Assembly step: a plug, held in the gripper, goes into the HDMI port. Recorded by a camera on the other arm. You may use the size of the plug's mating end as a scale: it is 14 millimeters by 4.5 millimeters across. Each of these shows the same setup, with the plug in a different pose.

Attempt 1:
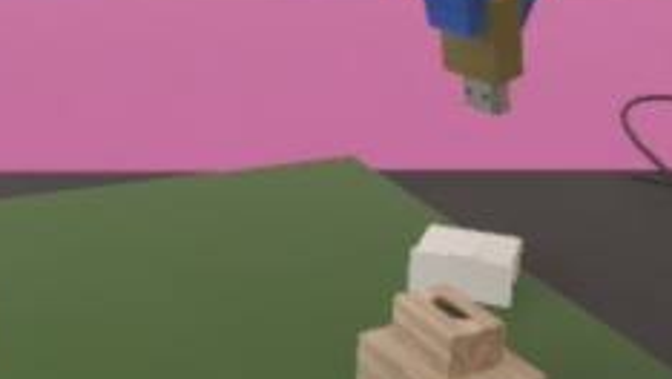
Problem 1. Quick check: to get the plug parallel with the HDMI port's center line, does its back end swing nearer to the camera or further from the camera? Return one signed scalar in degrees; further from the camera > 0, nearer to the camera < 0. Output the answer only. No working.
6
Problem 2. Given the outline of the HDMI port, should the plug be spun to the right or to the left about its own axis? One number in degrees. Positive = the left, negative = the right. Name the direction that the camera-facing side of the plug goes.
5
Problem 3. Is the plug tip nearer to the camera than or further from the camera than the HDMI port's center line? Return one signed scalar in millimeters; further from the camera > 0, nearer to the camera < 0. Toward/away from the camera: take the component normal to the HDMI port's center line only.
4.6
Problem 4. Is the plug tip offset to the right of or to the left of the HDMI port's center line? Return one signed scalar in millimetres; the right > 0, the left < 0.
4.4
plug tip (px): (484, 107)
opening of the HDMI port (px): (449, 308)
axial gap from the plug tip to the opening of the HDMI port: 53.6 mm

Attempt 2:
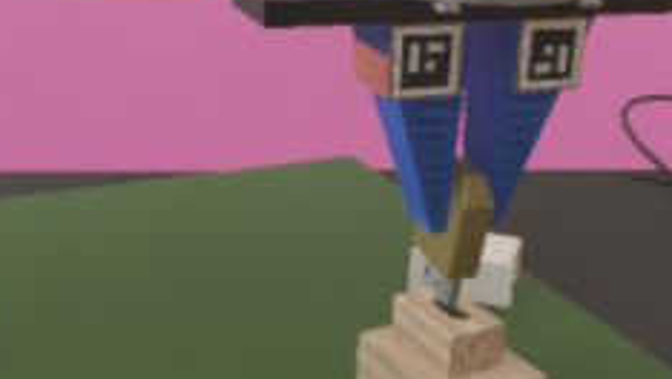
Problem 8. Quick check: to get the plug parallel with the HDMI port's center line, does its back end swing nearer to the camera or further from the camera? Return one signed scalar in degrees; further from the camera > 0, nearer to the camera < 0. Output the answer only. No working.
2
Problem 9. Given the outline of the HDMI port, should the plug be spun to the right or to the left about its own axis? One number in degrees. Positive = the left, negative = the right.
-9
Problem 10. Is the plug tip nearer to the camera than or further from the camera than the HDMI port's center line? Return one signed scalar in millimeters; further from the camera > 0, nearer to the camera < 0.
-5.3
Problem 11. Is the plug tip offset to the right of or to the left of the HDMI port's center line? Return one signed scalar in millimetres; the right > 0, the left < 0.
-3.4
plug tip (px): (437, 291)
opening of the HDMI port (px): (449, 308)
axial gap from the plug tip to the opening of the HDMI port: 7.4 mm

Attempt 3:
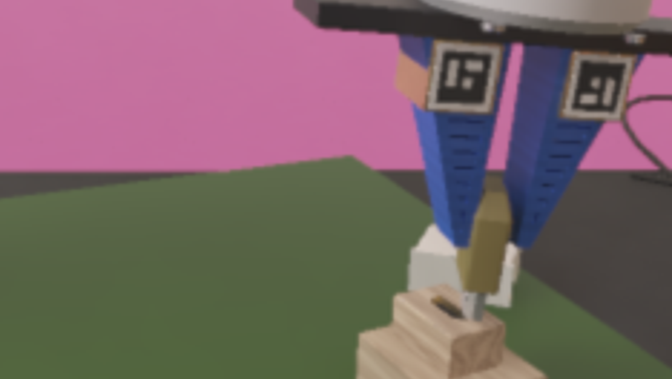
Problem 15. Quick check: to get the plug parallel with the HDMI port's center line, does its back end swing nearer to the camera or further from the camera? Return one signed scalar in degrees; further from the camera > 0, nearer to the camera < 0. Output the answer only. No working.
-3
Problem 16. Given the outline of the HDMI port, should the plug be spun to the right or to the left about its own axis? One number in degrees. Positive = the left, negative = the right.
-31
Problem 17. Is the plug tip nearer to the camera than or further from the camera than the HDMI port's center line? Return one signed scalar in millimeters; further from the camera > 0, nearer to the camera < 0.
-0.6
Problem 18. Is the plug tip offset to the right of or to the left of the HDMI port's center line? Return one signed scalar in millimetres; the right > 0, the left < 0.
5.5
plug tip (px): (470, 309)
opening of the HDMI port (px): (449, 308)
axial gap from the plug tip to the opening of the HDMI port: 0.6 mm

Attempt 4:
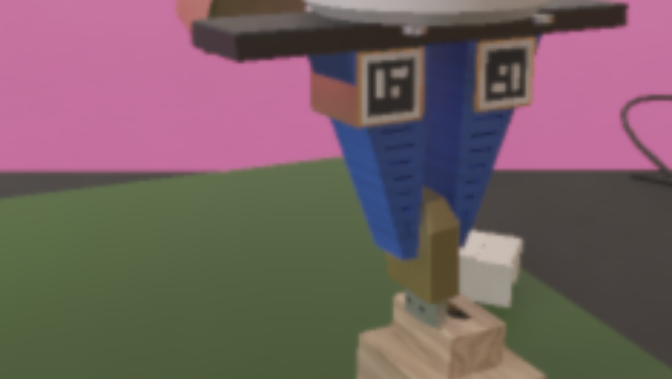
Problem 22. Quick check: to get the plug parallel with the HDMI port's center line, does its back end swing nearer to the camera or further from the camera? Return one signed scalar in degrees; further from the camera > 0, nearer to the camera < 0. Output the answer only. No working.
3
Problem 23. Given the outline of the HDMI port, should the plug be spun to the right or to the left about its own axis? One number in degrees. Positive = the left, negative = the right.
0
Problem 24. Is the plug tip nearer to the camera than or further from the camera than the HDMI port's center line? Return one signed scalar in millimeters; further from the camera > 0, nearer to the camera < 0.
-6.5
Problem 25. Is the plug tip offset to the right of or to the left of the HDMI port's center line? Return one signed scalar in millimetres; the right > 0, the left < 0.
-6.5
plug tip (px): (423, 316)
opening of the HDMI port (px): (449, 308)
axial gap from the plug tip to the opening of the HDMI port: 0.4 mm

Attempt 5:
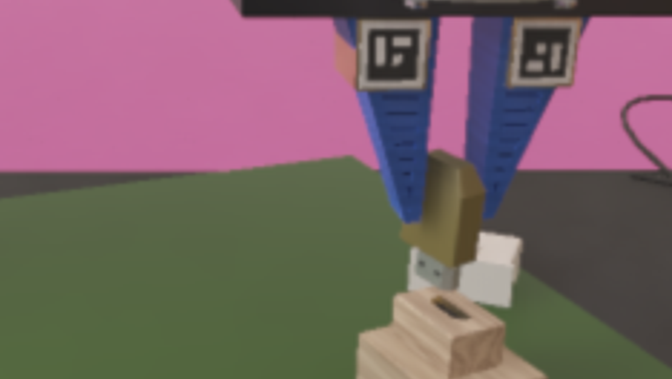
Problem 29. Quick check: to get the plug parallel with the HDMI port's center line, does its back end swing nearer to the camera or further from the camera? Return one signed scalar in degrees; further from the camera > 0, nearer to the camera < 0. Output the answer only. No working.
3
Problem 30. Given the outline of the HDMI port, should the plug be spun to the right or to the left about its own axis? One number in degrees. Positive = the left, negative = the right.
8
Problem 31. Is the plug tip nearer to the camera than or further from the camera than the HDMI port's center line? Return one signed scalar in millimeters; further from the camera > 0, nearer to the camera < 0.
3.5
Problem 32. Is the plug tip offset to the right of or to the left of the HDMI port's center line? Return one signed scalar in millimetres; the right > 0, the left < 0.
-4.5
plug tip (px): (433, 280)
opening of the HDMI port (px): (449, 308)
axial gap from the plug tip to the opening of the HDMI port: 6.1 mm

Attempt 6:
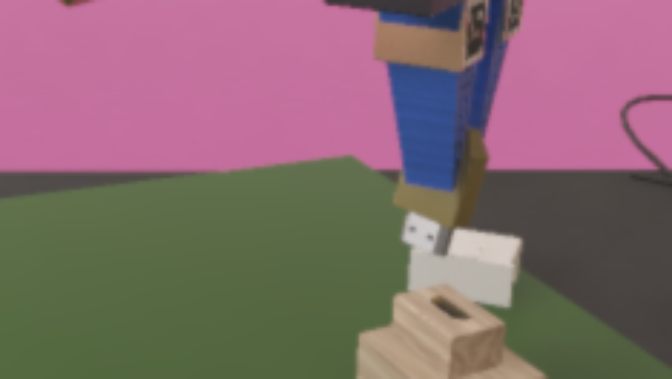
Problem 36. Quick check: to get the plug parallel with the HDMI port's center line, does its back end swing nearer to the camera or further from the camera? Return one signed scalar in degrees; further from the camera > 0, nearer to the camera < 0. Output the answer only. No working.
-9
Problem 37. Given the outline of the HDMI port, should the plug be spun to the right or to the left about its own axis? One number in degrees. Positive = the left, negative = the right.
19
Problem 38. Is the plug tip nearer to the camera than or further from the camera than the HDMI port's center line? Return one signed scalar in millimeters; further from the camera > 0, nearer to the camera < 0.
11.7
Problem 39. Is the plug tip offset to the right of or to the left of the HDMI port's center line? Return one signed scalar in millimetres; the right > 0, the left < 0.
-8.4
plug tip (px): (421, 247)
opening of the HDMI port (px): (449, 308)
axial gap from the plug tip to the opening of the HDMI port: 11.6 mm

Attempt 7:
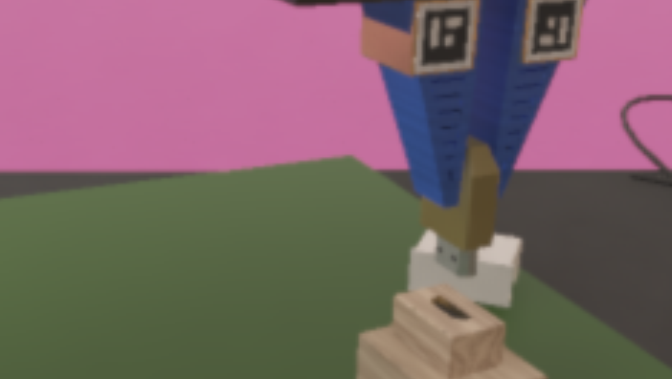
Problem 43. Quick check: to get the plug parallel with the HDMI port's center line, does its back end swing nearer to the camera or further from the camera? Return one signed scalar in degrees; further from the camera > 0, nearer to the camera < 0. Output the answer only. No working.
0
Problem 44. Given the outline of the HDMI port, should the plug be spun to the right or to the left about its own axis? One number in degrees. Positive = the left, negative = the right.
0
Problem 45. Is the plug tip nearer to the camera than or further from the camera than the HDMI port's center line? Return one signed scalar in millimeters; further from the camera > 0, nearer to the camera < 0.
0.0
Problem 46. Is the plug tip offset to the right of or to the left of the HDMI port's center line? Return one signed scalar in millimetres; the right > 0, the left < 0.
0.0
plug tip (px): (452, 267)
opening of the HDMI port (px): (449, 308)
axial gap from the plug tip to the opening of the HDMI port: 11.9 mm

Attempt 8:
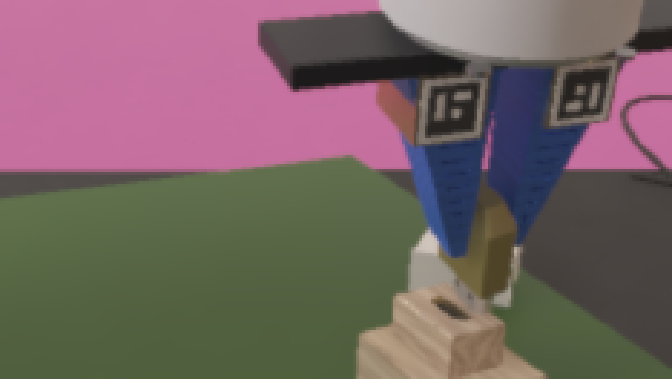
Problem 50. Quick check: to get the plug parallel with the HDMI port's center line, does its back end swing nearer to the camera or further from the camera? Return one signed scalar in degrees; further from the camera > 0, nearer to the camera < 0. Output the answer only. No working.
15
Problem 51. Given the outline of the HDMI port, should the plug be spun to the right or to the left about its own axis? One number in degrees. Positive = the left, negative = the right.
-1
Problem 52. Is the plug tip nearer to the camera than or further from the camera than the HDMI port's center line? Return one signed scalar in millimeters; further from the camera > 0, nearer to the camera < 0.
1.6
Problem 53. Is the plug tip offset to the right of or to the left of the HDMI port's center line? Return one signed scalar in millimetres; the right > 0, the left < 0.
5.0
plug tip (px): (469, 298)
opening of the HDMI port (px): (449, 308)
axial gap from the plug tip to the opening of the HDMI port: 2.5 mm
